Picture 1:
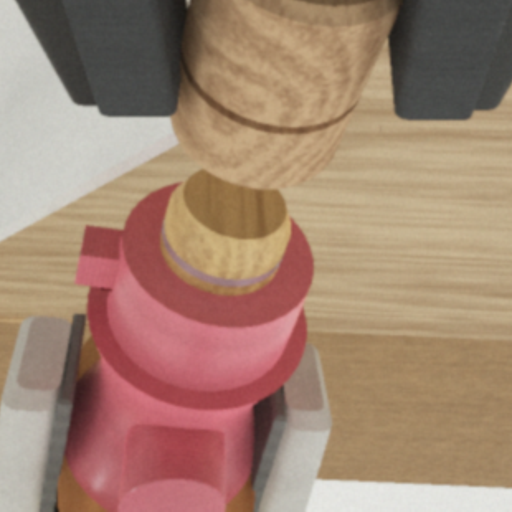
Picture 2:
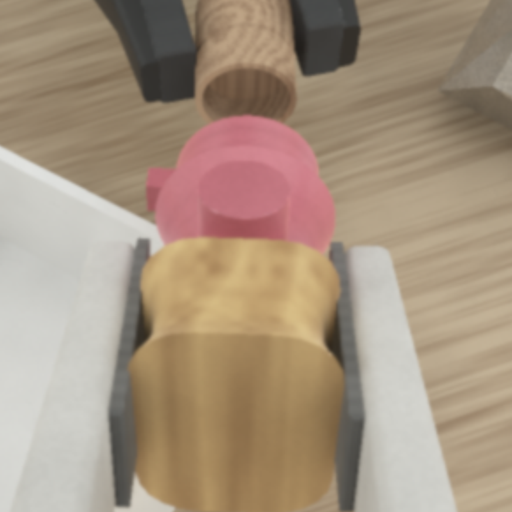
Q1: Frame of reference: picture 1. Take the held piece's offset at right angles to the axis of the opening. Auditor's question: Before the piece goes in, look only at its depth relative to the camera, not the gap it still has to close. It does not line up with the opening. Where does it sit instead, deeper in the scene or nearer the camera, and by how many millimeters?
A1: Nearer the camera, 1.9 mm
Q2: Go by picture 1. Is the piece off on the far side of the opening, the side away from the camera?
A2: No
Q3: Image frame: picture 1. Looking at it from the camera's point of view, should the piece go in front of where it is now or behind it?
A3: behind
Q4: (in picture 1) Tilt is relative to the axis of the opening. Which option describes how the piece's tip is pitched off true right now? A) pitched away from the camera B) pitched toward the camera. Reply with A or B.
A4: A
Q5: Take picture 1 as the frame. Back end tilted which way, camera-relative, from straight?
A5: Toward the camera.
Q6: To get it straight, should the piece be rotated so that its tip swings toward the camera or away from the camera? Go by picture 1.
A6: Toward the camera
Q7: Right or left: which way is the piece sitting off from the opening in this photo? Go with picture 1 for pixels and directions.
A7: right
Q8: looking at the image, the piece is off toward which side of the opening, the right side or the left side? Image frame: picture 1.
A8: the right side
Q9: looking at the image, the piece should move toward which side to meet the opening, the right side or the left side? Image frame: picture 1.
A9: the left side
